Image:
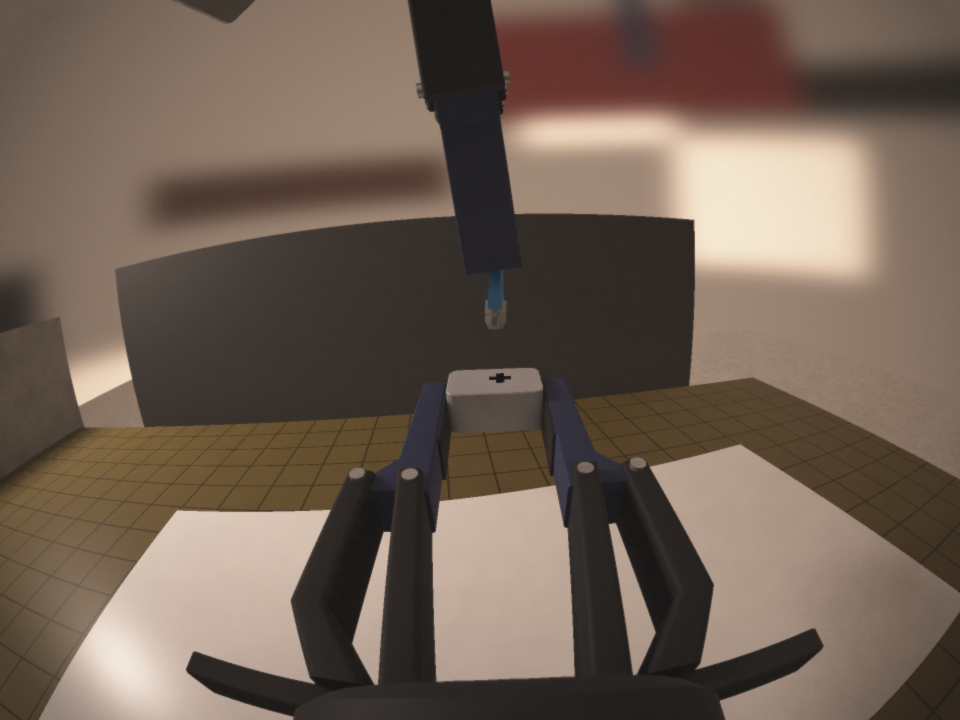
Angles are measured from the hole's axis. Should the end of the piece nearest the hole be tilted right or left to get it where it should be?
right

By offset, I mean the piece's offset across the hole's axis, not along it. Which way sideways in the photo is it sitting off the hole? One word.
left

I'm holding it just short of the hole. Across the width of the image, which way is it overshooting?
To the left.

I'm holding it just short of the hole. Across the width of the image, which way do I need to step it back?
To the right.

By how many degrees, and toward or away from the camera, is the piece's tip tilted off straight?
16 degrees, toward the camera.

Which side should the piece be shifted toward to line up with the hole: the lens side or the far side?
the far side
